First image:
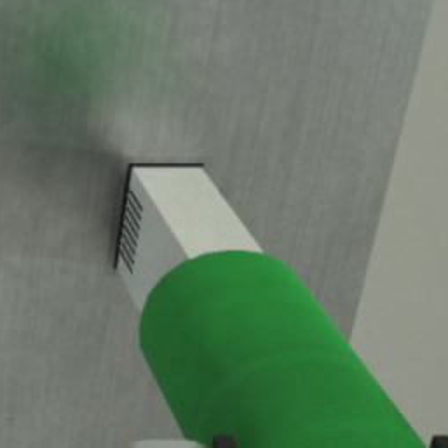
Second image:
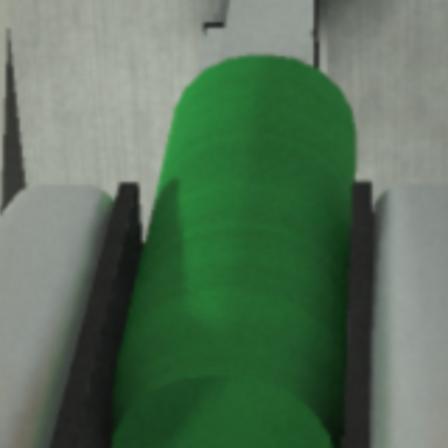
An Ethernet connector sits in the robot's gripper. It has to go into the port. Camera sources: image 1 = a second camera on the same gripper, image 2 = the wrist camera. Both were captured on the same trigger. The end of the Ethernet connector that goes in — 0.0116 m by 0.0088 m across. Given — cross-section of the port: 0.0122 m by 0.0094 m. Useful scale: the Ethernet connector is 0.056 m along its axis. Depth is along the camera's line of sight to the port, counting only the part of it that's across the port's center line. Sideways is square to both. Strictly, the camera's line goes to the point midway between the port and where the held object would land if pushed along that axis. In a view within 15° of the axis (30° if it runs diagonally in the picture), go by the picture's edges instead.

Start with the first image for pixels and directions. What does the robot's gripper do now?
It's lined up and straight, so slide it straight in.

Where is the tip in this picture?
(157, 218)

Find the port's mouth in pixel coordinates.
(157, 217)

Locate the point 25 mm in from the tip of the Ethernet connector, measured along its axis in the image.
(269, 399)

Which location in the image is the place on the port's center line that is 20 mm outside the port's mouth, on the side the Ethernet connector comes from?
(242, 354)

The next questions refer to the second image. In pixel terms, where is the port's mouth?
(275, 52)

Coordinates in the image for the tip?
(275, 53)

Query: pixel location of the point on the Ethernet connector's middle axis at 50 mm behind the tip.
(230, 413)

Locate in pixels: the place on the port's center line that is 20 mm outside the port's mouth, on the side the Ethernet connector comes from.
(260, 168)

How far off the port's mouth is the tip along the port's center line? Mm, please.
0 mm

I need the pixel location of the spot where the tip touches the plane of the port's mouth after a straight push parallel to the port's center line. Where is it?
(275, 52)

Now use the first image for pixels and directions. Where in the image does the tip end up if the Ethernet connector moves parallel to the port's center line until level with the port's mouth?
(157, 217)
